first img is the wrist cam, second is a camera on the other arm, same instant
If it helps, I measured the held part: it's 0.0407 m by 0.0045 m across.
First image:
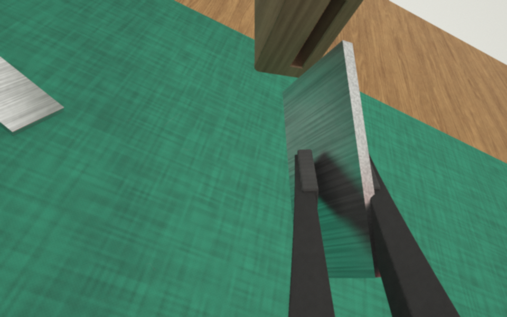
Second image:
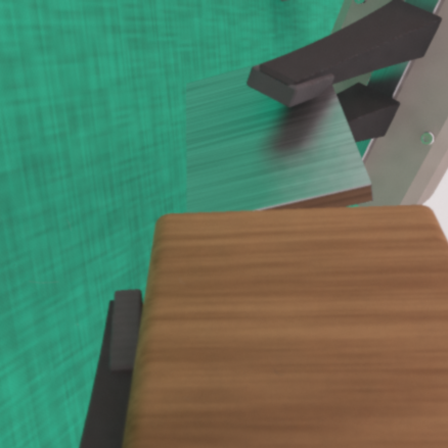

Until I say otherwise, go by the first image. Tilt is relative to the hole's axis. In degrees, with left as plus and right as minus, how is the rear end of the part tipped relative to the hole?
-2°

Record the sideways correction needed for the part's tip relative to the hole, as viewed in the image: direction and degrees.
Right, 2°

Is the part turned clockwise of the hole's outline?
Yes.

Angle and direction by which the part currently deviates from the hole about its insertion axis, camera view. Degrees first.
12° clockwise

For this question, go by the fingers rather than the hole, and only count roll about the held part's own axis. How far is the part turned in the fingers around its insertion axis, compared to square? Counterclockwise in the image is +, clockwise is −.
-31°

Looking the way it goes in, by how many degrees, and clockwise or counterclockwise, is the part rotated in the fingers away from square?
It's rotated 31° clockwise away from square.

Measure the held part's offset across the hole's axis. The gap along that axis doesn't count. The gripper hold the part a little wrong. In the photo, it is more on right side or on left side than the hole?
Left side

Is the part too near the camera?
No

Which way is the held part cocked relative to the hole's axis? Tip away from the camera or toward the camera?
Toward
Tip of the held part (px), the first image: [313, 69]
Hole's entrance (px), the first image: [315, 37]
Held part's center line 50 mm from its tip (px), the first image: [326, 192]
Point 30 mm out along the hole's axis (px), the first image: [319, 103]
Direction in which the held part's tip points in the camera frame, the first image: [-0.05, -0.96, 0.29]
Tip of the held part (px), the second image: [278, 213]
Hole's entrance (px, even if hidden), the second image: [298, 244]
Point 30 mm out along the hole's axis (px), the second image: [287, 177]
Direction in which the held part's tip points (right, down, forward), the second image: [-0.03, 0.65, -0.76]
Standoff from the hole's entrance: 13.1 mm
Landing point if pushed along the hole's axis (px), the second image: [282, 245]
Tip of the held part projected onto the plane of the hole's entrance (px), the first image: [311, 42]
